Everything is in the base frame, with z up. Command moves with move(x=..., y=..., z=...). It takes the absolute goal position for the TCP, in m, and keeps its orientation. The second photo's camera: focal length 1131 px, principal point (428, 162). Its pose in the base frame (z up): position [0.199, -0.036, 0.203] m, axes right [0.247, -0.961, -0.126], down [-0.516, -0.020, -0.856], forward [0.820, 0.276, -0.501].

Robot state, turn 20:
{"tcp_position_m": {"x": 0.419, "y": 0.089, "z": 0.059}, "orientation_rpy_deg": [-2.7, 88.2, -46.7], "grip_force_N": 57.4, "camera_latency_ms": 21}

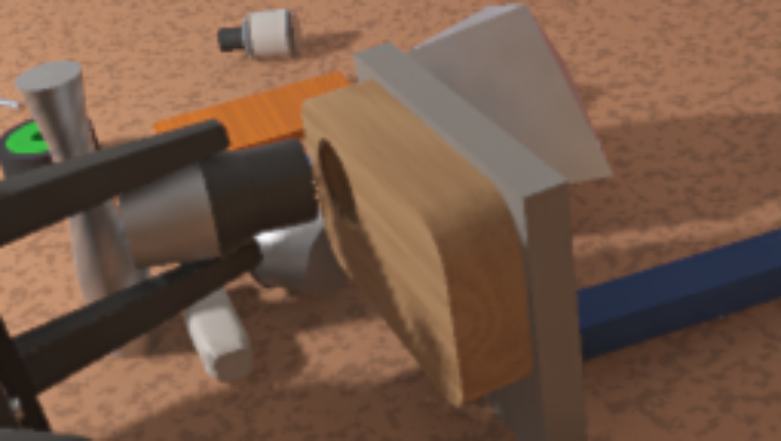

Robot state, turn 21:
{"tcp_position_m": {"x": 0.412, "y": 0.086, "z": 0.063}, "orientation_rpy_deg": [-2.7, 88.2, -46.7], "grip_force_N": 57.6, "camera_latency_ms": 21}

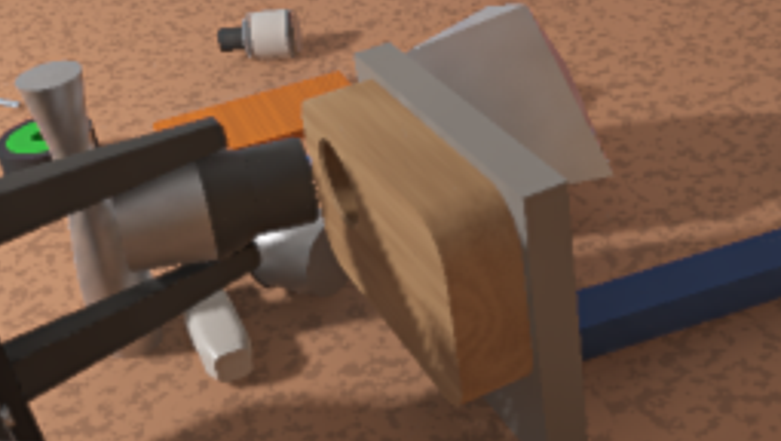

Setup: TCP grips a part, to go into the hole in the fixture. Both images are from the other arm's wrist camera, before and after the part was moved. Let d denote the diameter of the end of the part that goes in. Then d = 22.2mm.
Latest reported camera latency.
21 ms

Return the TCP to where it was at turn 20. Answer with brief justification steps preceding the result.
Now at {"x": 0.412, "y": 0.086, "z": 0.063}
Move by {"x": 0.007, "y": 0.003, "z": -0.004}
x: 0.412 + 0.007 = 0.419
y: 0.086 + 0.003 = 0.089
z: 0.063 - 0.004 = 0.059
Final answer: move(x=0.419, y=0.089, z=0.059)
